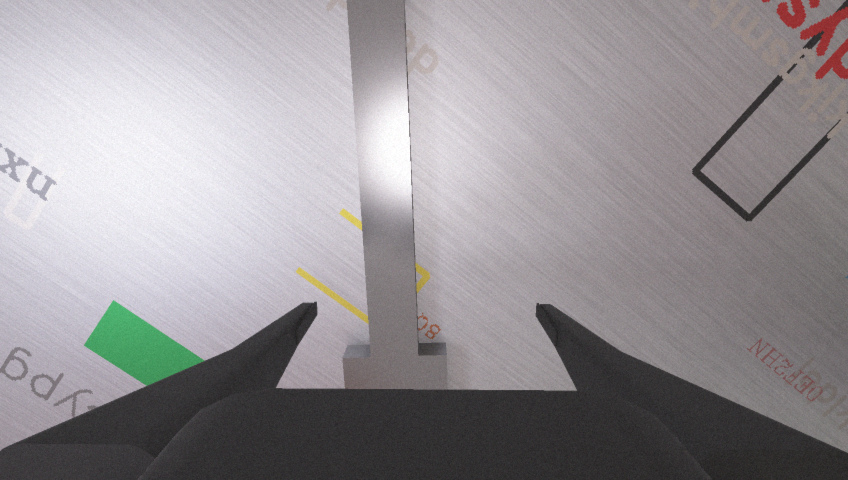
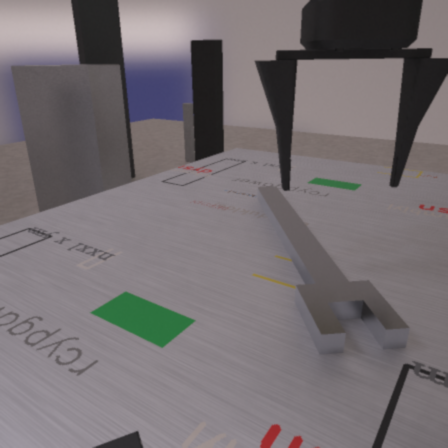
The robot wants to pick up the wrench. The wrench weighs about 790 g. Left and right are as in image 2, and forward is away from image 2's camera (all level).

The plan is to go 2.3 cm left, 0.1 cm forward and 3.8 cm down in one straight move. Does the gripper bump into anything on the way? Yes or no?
No
